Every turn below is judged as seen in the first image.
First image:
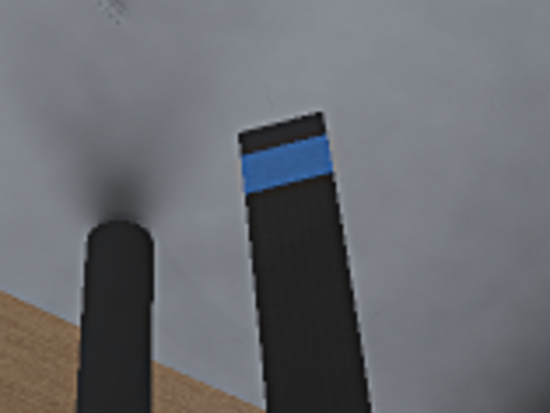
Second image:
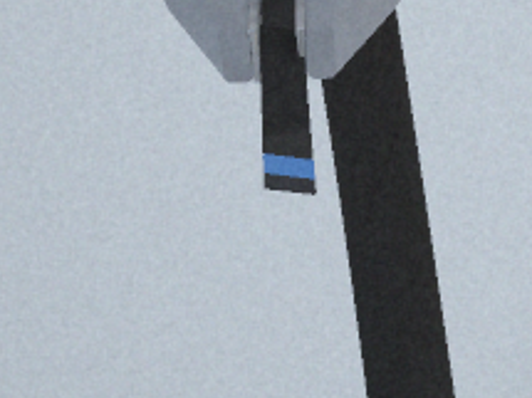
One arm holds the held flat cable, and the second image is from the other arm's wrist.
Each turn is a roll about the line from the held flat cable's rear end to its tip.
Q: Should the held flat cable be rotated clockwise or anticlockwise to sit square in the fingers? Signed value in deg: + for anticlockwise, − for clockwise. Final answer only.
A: -19
